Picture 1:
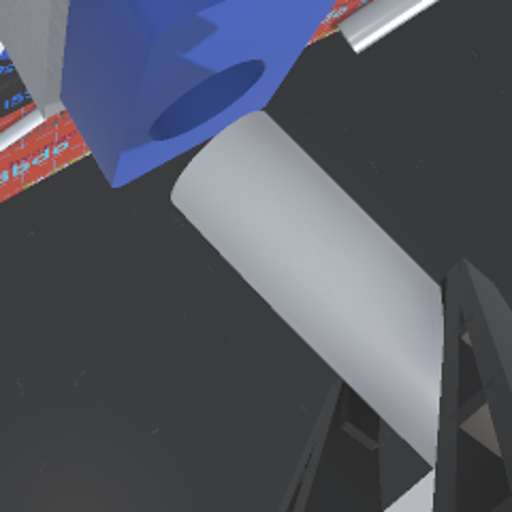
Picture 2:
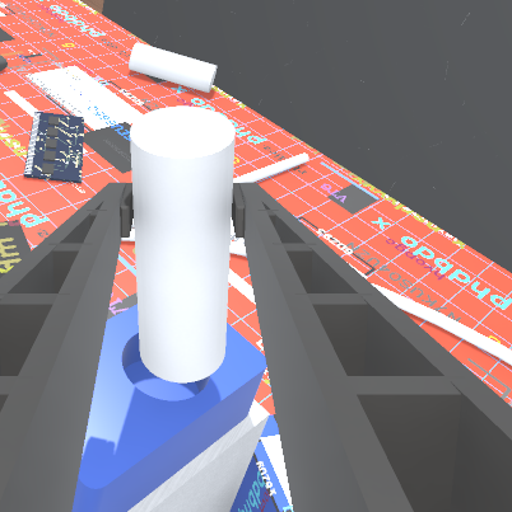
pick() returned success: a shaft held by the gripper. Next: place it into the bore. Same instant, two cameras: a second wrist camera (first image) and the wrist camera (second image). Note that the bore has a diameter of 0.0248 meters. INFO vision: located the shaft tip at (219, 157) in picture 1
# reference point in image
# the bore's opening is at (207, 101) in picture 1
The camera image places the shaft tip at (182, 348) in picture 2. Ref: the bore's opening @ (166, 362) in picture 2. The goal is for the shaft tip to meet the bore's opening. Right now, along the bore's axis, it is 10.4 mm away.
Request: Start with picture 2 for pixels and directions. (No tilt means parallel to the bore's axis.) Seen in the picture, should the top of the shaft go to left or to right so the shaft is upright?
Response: right

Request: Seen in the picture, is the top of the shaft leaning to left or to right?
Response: left

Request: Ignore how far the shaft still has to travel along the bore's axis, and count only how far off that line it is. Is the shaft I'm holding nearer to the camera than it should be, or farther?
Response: It's nearer than it should be.

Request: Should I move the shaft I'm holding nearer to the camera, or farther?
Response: I should move it farther.
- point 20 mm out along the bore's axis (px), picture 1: (267, 194)
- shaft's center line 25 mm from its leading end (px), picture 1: (319, 261)
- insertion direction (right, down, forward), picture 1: [-0.56, -0.83, 0.02]
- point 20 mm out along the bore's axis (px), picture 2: (181, 309)
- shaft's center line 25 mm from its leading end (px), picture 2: (182, 275)
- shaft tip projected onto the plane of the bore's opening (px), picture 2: (174, 374)
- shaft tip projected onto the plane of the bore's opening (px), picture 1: (188, 109)

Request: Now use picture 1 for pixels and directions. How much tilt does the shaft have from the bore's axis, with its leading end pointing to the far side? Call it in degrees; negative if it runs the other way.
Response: 5

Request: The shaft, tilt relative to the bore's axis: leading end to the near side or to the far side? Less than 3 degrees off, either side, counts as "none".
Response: far side
